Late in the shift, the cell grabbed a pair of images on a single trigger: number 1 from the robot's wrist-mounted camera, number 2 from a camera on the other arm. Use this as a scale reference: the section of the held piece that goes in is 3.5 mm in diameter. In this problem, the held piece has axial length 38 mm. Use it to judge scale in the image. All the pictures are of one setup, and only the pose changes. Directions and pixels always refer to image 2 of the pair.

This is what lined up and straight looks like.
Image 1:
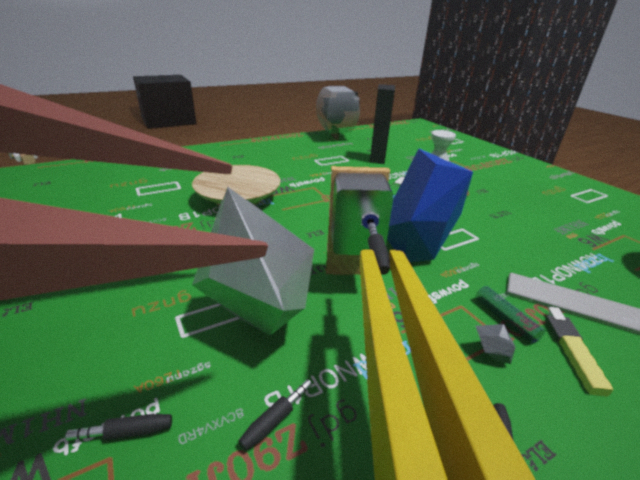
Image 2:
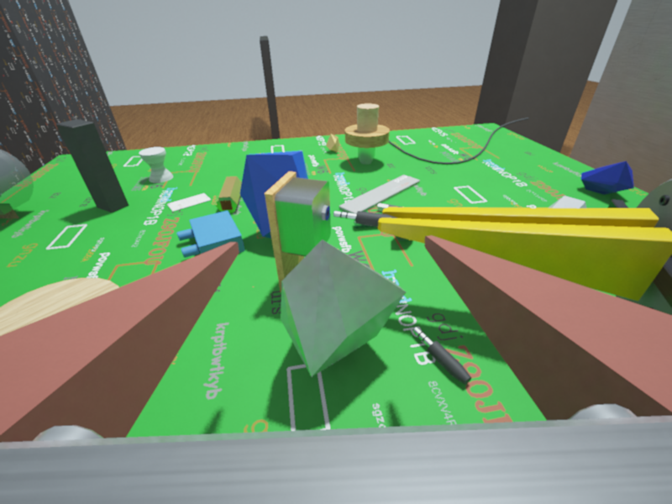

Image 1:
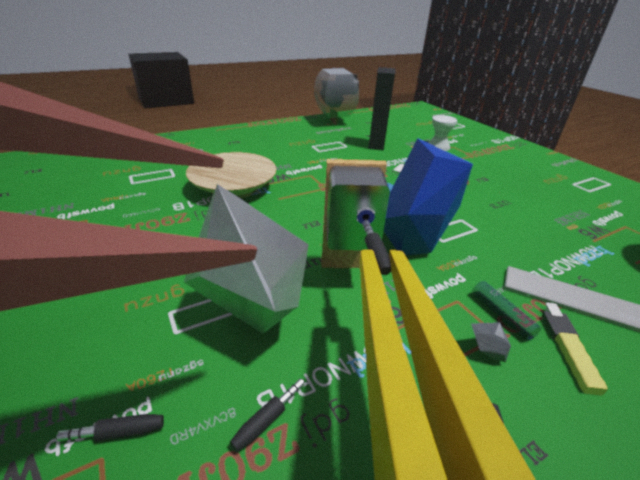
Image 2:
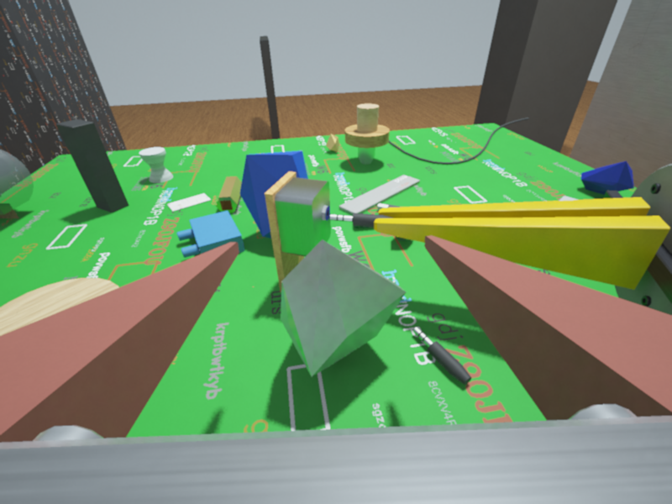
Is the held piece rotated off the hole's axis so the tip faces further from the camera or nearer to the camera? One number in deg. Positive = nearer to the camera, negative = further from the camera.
+5
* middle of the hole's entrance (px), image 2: (327, 213)
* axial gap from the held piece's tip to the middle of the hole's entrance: 1.2 mm

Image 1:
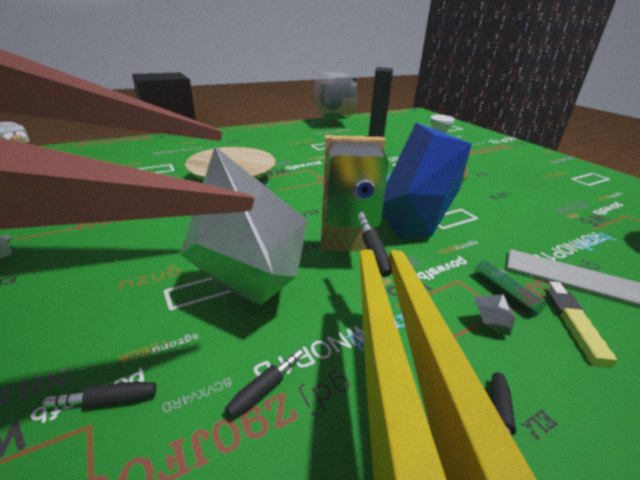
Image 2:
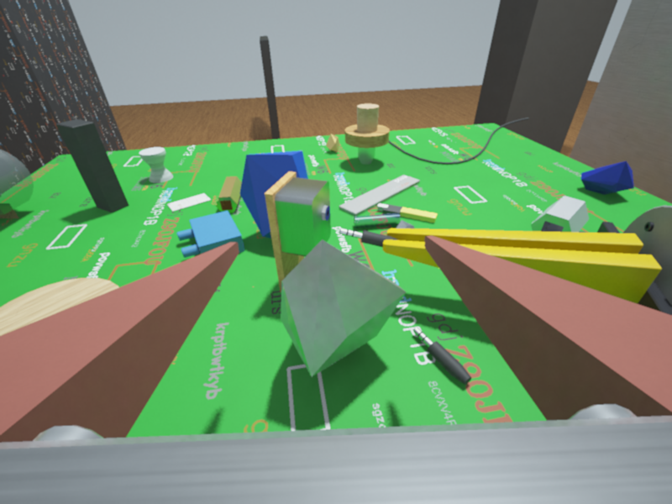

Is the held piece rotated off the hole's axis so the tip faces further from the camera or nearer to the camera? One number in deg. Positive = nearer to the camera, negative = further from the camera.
+18
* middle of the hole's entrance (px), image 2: (327, 213)
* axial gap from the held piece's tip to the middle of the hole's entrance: 7.8 mm
